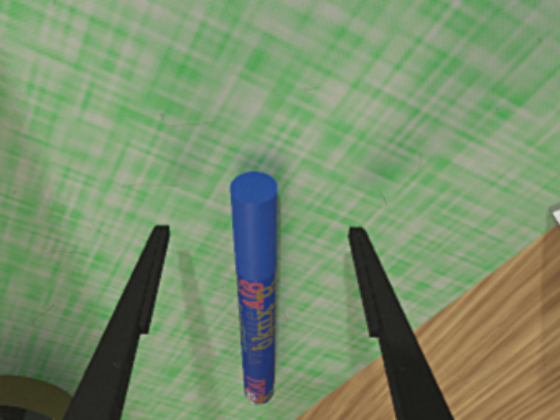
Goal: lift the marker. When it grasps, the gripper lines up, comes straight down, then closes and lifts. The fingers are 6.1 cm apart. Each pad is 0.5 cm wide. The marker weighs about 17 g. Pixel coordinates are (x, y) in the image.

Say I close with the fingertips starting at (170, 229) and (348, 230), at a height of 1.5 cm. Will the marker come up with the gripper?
No.
